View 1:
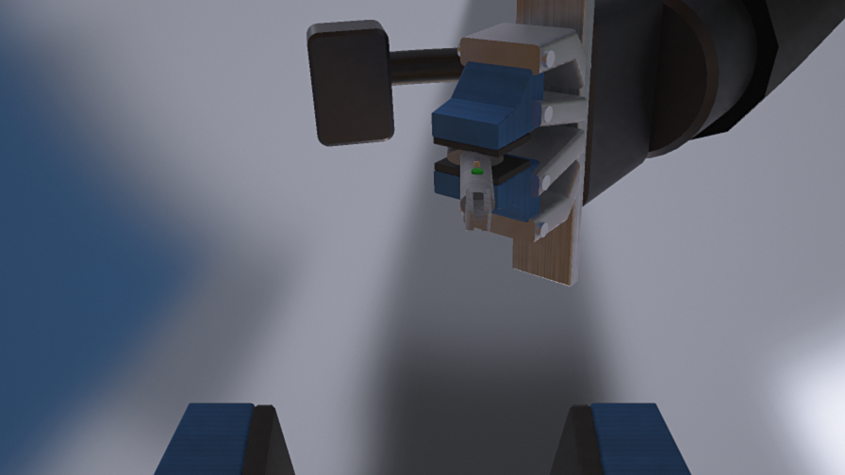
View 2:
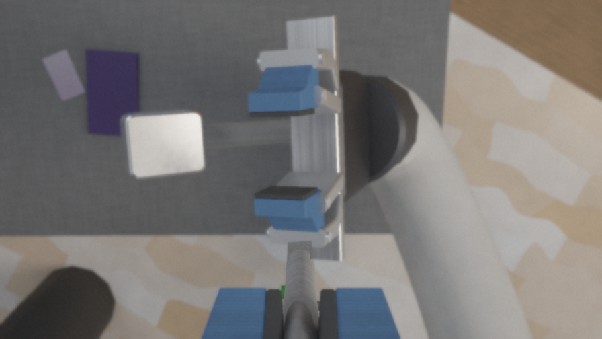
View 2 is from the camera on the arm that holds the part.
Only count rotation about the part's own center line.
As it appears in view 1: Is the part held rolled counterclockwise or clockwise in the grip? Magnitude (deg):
3.7° clockwise
